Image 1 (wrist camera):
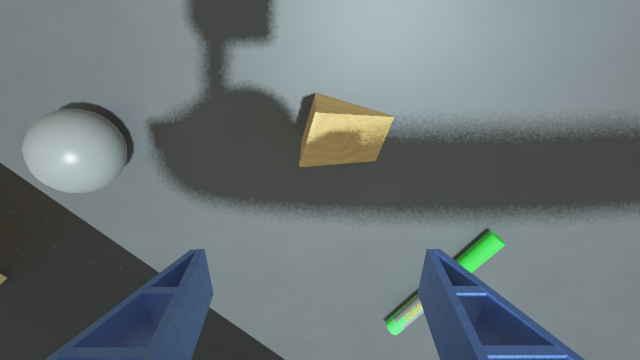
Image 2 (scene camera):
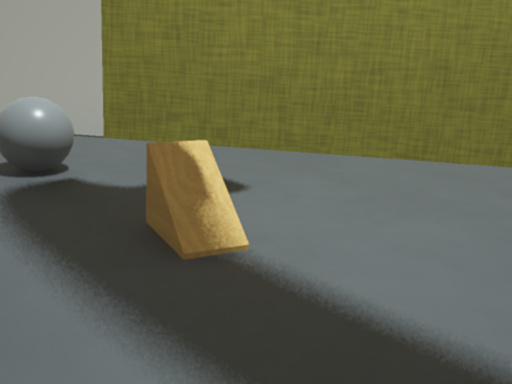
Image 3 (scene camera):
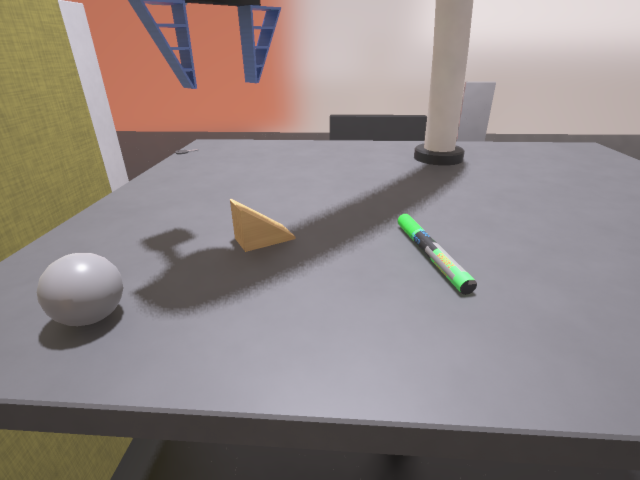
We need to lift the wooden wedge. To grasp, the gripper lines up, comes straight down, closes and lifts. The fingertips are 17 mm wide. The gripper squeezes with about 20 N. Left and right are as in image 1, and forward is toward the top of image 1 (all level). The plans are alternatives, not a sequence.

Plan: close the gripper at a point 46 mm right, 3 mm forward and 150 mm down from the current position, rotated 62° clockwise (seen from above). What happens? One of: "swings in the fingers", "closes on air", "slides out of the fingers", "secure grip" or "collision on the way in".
slides out of the fingers

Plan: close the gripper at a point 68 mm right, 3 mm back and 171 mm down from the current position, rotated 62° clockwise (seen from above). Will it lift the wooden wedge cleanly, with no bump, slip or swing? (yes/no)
no
